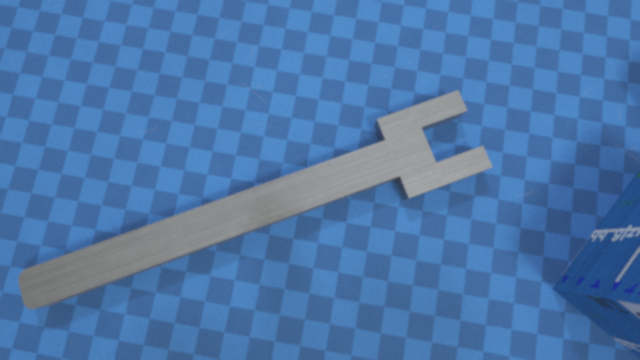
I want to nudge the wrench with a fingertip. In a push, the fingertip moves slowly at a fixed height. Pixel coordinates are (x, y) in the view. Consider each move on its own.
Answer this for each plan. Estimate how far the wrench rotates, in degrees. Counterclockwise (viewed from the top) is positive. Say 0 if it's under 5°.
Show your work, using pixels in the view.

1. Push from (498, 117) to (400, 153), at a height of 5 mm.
Center of mass: (277, 201)
Looking along the push, its line passes 1 mm right of the center of mass.
That leaves almost no lever to turn it.
Answer: 0

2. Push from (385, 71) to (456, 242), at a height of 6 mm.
Center of mass: (277, 201)
Looking along the push, its line passes 69 mm left of the center of mass.
Pushing on the left turns it clockwise.
Answer: -31

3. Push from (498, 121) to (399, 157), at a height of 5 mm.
Center of mass: (277, 201)
The line of the push goes through the center of mass.
That leaves almost no lever to turn it.
Answer: 0

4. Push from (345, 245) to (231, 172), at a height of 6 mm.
Center of mass: (277, 201)
The line of the push goes through the center of mass.
That leaves almost no lever to turn it.
Answer: 0
